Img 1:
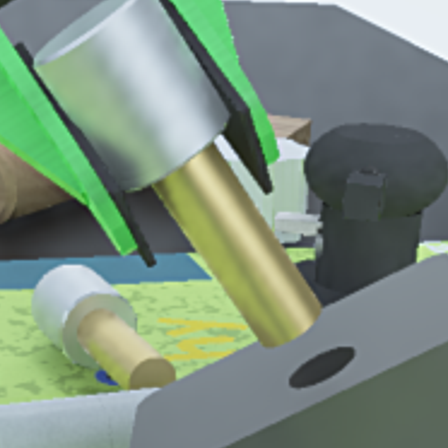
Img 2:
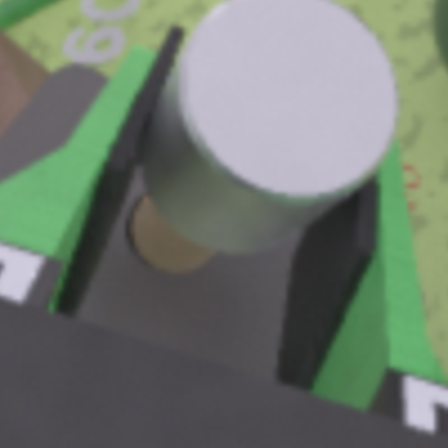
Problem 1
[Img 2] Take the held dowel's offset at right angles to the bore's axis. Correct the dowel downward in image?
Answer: No

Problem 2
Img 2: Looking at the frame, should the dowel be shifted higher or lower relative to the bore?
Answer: Higher

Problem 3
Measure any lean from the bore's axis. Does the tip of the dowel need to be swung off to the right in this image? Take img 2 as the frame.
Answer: Yes.
